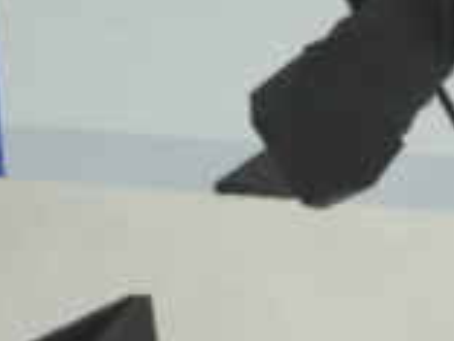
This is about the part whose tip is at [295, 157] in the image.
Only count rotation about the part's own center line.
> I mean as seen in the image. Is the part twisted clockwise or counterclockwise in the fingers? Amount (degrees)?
30° counterclockwise

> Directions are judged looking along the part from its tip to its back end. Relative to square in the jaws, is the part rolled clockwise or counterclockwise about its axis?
counterclockwise

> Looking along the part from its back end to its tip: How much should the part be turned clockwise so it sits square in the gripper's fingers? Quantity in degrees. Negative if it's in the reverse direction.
-30

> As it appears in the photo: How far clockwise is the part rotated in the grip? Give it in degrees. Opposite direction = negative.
-30
